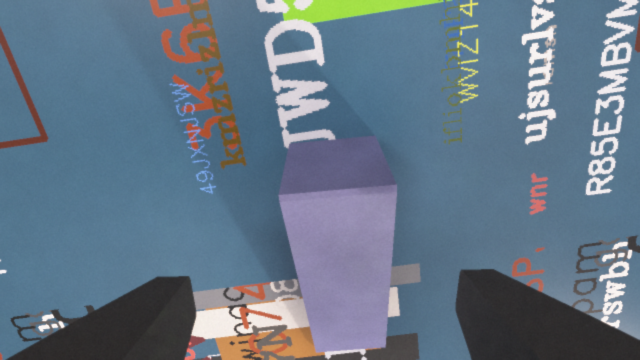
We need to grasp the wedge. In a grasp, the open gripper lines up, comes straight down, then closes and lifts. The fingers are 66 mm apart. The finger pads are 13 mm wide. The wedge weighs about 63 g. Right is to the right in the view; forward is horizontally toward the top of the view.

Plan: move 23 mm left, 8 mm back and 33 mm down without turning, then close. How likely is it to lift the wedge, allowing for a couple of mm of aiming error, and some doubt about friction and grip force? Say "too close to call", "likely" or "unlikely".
unlikely

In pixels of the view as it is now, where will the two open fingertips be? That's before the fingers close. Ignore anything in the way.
[155, 249] and [353, 244]

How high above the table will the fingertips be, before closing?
23 mm

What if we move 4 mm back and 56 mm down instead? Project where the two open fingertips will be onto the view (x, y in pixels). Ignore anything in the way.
[235, 207] and [409, 203]

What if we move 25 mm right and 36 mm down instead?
[298, 223] and [497, 218]

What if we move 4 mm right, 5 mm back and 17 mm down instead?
[226, 269] and [451, 264]

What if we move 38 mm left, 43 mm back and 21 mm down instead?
[115, 358] and [309, 353]

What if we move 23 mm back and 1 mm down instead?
[205, 358] and [444, 352]

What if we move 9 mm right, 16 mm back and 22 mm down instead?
[247, 289] and [457, 284]
